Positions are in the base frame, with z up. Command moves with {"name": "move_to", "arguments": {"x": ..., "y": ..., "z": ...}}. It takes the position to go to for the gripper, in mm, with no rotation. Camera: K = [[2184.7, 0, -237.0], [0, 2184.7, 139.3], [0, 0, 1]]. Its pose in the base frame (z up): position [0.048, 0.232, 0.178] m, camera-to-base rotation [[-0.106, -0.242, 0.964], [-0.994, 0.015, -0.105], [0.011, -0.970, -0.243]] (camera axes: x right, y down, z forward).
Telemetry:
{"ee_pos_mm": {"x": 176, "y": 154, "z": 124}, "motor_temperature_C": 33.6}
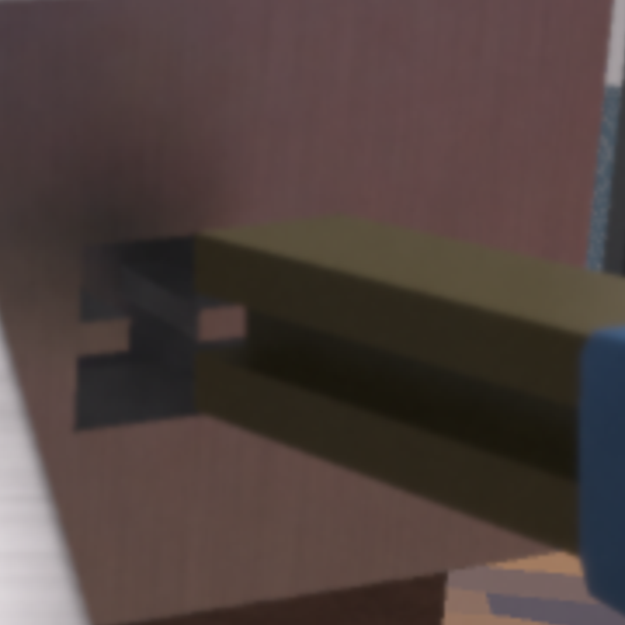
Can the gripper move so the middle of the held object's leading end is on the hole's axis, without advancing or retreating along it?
{"name": "move_to", "arguments": {"x": 175, "y": 157, "z": 119}}

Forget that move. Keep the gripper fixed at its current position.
{"name": "move_to", "arguments": {"x": 176, "y": 154, "z": 124}}
